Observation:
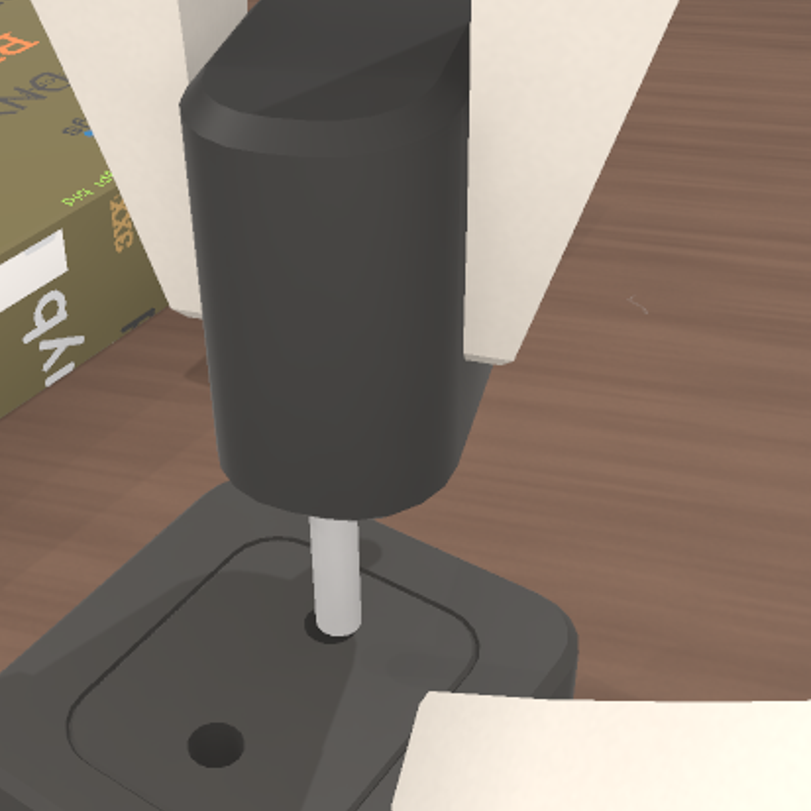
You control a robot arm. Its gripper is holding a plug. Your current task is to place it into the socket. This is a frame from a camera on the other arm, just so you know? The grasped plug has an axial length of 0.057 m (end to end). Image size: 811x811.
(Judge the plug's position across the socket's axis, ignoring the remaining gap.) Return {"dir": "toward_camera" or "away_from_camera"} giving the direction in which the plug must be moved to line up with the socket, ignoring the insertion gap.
{"dir": "toward_camera"}

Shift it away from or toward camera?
Toward

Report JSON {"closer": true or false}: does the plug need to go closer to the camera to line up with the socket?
{"closer": true}

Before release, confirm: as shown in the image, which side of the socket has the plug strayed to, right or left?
Right

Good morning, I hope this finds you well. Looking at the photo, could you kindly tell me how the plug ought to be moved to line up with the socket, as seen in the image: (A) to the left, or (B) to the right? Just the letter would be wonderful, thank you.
A

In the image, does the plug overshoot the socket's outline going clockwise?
No.

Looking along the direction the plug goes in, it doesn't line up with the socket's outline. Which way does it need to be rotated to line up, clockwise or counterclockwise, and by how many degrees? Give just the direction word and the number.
clockwise 18
